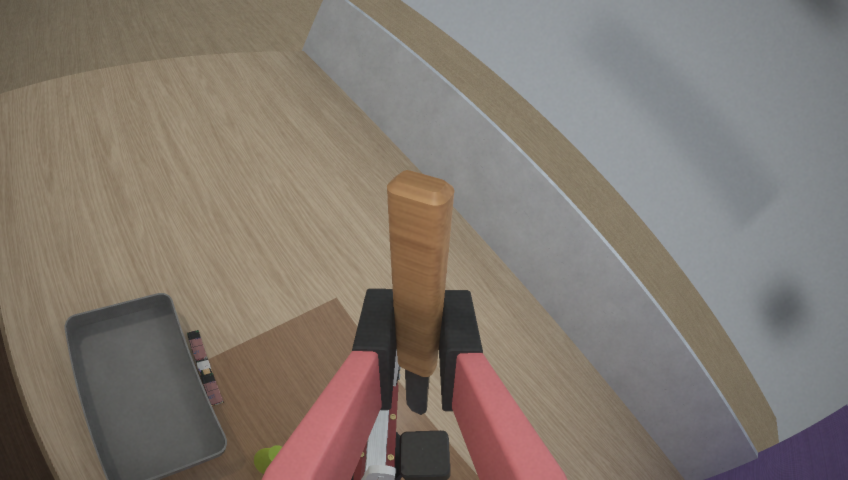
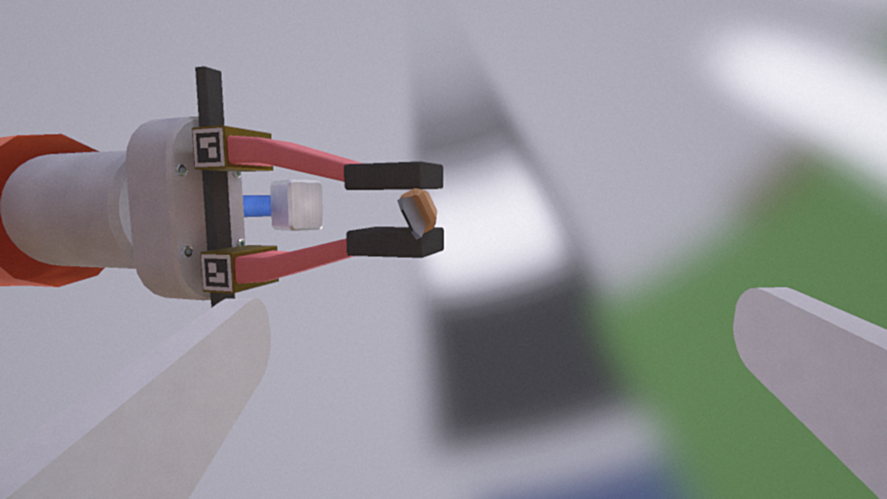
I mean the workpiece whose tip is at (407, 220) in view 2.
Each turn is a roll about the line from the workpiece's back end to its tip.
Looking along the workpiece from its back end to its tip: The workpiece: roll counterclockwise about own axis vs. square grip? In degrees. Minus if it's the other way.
-25

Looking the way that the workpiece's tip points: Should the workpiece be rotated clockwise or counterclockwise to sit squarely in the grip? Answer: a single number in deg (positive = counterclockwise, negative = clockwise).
25

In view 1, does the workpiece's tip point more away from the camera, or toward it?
away

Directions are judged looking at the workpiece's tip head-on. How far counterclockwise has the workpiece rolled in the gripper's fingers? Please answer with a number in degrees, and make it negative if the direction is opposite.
25

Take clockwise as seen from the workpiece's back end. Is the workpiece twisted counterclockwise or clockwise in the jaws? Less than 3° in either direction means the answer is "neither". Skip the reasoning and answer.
clockwise
